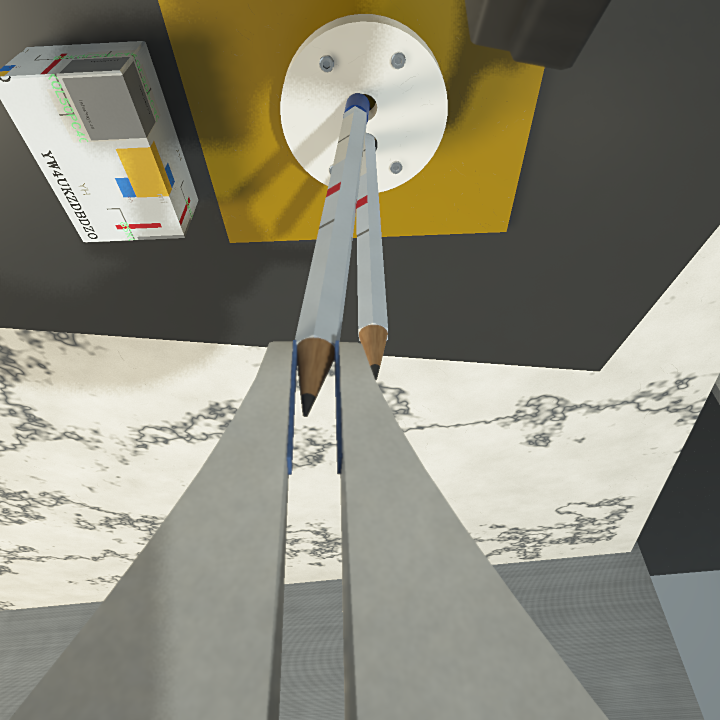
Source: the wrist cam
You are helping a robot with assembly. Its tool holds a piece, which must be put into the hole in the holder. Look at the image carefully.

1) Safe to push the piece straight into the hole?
Not yet. Tilt the piece's tail end 4° to the right and 4° away from the viewer, pivoting on its leading end. Shift the piece 2 mm to the right and 1 mm away from the viewer. Then guide it straight in.
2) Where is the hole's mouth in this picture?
(364, 108)
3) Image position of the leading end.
(357, 104)
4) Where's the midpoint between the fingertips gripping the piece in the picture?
(315, 349)
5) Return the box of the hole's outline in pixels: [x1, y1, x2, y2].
[350, 94, 377, 121]
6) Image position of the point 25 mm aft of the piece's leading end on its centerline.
(353, 133)
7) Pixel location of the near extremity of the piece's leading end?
(357, 95)
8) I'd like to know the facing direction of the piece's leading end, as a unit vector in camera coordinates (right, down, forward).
[0.06, -0.72, 0.69]
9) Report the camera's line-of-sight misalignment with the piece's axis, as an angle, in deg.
19
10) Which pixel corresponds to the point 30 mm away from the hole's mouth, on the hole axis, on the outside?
(365, 150)
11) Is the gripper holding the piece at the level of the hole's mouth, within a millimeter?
Yes
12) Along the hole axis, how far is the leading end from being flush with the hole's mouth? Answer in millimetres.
0 mm
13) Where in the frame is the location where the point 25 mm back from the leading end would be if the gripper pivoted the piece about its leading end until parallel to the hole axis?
(358, 139)
